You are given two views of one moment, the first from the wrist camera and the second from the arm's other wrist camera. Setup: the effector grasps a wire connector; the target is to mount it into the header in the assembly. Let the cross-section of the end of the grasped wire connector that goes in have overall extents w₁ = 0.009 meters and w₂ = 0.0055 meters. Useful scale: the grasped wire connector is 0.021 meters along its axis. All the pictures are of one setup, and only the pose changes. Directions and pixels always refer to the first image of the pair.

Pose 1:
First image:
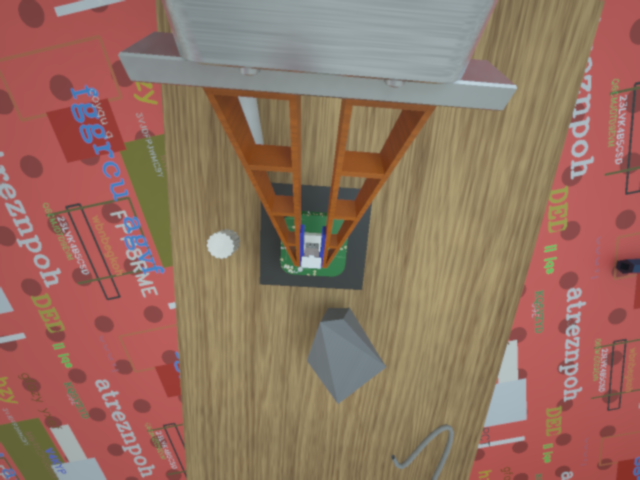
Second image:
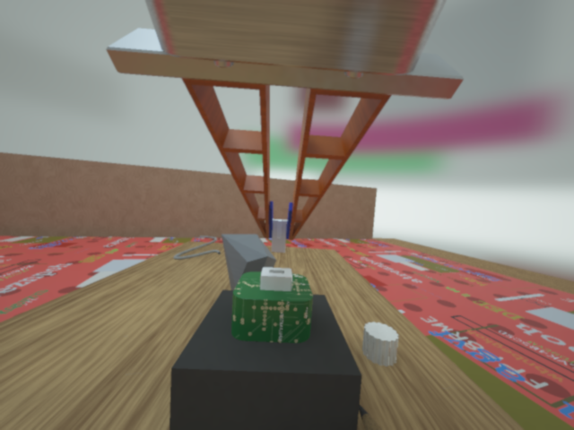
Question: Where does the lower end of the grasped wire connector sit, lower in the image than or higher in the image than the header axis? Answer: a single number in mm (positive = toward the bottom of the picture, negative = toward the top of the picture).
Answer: 0.0
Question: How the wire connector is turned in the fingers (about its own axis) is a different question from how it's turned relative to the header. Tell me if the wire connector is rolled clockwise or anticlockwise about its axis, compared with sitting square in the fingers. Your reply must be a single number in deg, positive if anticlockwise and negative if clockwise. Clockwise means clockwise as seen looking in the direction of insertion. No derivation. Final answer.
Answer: 0
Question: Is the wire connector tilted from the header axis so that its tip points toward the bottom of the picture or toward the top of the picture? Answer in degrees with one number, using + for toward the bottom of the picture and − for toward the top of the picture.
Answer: 0
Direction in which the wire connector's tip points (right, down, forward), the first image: [-0.02, -0.22, 0.97]

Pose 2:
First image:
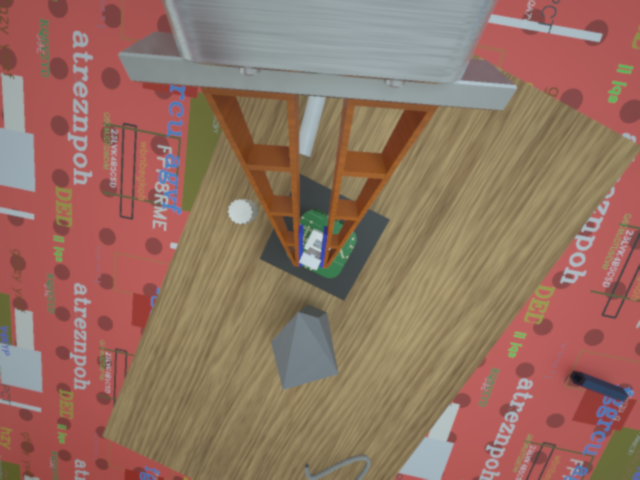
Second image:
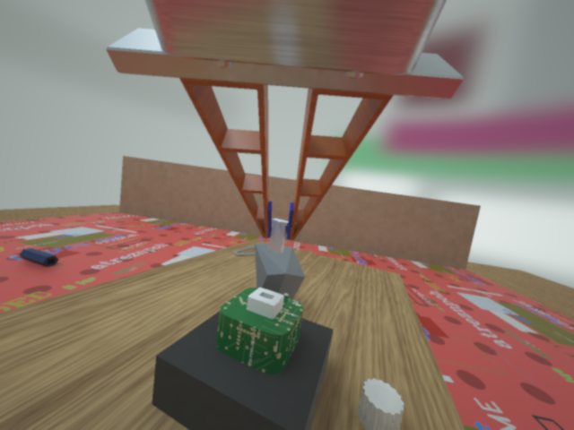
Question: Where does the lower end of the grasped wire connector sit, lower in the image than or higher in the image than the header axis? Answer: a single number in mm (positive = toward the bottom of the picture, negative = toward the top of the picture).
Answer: -0.9
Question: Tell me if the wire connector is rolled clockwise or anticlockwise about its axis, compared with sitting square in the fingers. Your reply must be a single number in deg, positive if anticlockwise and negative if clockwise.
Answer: -21
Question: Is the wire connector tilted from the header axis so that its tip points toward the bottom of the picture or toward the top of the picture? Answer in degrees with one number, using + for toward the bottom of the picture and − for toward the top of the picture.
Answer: 1
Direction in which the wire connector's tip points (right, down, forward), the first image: [0.09, -0.16, 0.98]

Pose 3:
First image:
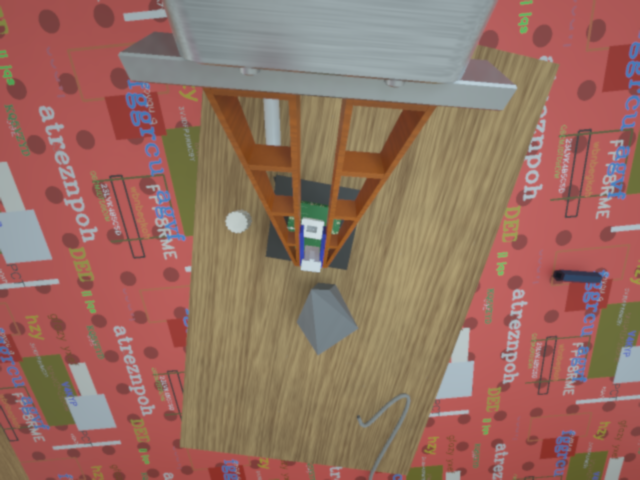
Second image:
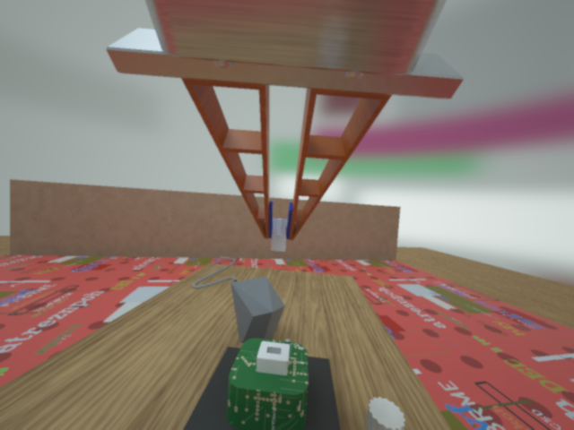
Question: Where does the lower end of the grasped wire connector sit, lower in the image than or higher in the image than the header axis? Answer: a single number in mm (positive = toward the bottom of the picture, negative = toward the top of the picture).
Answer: 0.4
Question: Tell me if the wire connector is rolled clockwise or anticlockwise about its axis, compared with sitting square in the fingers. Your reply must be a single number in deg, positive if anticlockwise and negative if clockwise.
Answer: -4
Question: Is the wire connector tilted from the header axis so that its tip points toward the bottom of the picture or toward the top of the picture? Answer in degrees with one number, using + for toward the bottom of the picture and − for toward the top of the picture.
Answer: -10
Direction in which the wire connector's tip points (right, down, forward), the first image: [0.00, -0.39, 0.92]
